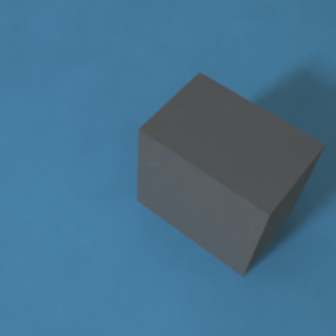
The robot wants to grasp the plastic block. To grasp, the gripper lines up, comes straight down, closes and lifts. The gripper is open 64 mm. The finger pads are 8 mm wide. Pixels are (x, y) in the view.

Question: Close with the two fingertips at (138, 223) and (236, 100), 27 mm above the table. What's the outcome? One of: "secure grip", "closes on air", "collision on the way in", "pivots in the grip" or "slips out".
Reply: secure grip
